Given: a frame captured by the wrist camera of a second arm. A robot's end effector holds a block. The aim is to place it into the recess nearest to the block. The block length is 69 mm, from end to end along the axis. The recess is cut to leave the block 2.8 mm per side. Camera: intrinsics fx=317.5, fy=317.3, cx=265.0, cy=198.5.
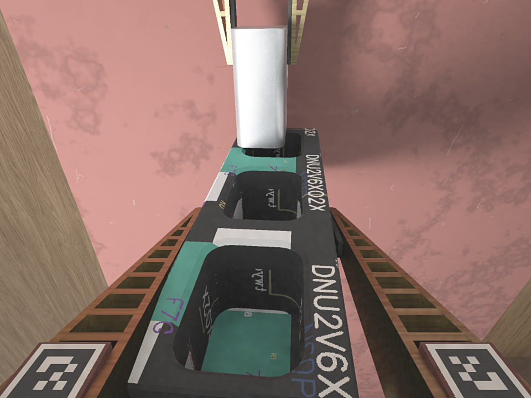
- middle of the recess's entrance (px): [274, 141]
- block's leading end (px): [263, 136]
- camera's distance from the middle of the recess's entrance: 22.6 cm
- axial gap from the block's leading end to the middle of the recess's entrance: 1.8 mm
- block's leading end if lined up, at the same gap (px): [274, 139]
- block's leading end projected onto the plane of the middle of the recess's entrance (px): [263, 138]
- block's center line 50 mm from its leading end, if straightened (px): [262, 60]
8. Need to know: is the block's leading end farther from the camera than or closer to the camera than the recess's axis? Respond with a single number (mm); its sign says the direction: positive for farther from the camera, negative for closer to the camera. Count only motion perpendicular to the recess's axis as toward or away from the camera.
5.9
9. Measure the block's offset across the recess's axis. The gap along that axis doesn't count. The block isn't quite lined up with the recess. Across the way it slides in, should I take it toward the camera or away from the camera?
toward
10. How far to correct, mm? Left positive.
-7.9 mm
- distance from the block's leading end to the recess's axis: 9.9 mm
